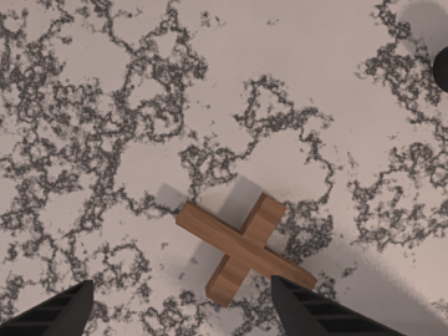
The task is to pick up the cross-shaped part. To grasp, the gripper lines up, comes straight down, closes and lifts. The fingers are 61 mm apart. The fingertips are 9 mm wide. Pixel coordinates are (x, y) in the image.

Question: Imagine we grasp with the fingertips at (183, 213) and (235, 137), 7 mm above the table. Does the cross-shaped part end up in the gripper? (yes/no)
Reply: no
